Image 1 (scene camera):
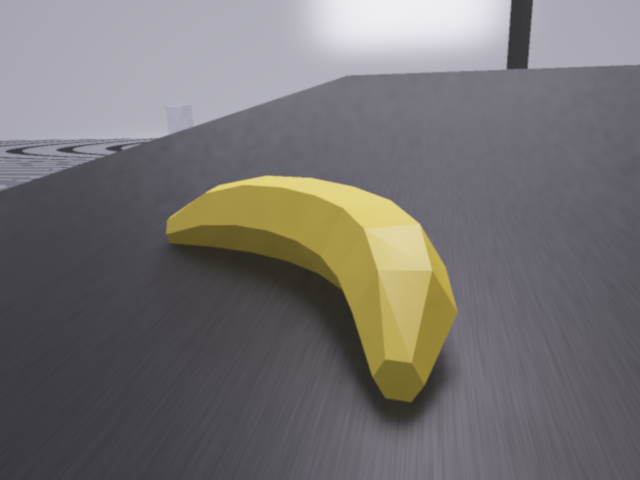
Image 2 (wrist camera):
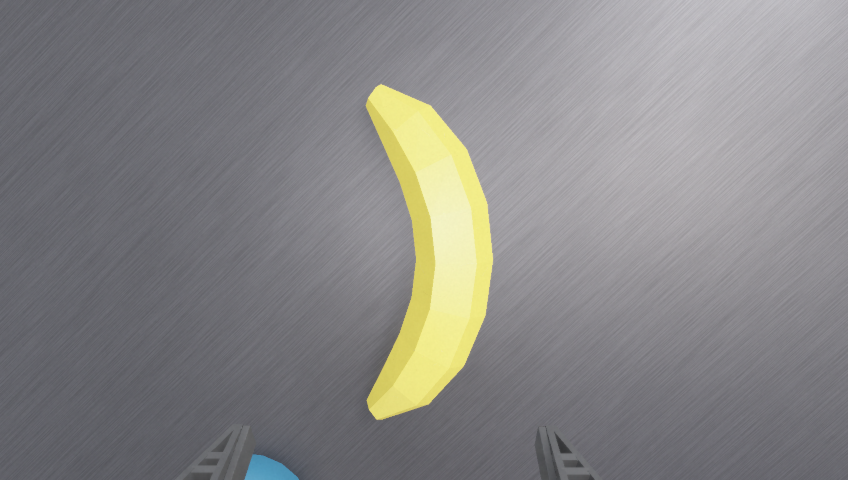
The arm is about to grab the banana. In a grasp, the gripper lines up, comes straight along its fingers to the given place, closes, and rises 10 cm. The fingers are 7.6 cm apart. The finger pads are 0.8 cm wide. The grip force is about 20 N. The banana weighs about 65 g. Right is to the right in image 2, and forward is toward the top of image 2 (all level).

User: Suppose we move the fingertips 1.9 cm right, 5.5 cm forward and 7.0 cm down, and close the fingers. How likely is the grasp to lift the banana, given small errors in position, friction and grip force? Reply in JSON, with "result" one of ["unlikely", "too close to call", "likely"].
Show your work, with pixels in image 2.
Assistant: Open fingertips: (359, 219) and (548, 218)
Their height above the table: 1.2 cm
Way in: clear.
The fingers overlap it by 2.0 cm from their tips.
Width at the pads: 3.1 cm
Once gripped, the pads press on it about 15° from head-on.
Weight: about 65 g
Center of mass: (434, 259)
The pads can hold that.
Answer: {"result": "likely"}

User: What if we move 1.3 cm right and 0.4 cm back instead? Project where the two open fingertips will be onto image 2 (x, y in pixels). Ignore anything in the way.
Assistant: (301, 449) and (583, 450)

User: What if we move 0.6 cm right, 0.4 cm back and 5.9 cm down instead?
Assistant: (322, 371) and (517, 371)

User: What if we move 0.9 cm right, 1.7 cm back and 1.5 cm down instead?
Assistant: (303, 464) and (555, 465)

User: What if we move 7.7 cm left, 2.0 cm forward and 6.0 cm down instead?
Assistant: (113, 309) and (306, 309)

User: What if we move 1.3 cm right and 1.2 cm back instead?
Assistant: (303, 474) and (583, 476)
